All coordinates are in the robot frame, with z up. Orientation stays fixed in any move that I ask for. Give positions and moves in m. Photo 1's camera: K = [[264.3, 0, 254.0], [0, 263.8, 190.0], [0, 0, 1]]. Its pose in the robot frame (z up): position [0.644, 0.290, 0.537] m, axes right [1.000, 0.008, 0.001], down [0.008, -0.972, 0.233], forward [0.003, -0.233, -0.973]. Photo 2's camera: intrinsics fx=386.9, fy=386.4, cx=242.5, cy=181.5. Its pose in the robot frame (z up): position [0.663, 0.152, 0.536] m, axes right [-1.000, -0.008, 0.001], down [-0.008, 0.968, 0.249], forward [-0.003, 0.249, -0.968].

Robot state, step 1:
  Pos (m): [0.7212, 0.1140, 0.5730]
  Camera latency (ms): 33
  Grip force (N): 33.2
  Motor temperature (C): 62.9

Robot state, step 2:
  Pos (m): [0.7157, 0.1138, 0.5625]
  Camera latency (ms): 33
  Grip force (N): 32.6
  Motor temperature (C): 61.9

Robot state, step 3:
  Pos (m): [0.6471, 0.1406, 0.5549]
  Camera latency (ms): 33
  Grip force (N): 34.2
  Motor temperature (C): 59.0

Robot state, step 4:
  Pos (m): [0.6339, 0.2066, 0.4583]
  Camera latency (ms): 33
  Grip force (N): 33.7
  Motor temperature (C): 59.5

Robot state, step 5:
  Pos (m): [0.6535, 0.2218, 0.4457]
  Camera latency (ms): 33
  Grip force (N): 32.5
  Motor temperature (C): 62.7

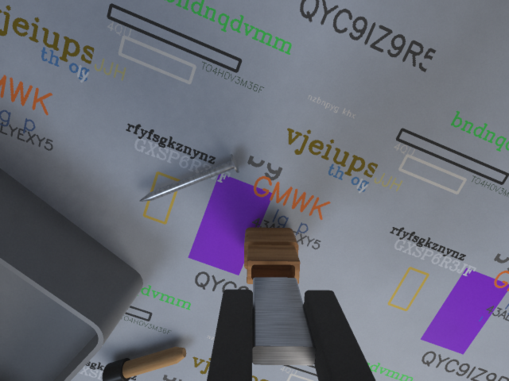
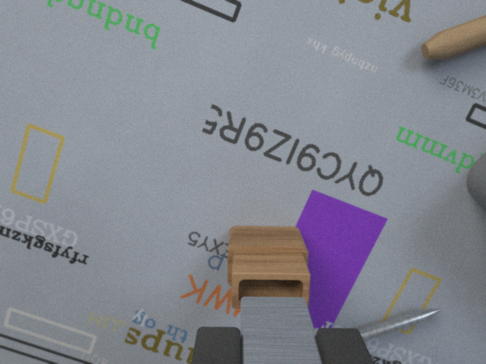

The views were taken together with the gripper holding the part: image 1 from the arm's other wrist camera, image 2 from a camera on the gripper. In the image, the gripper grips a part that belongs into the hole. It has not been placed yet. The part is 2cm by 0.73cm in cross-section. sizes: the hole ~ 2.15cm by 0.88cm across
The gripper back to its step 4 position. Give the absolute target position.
[0.6339, 0.2066, 0.4583]
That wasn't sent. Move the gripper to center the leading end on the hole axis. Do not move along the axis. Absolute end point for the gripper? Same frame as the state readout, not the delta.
[0.6535, 0.2220, 0.4457]
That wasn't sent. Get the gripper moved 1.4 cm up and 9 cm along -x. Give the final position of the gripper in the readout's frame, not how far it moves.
[0.5635, 0.2218, 0.4597]
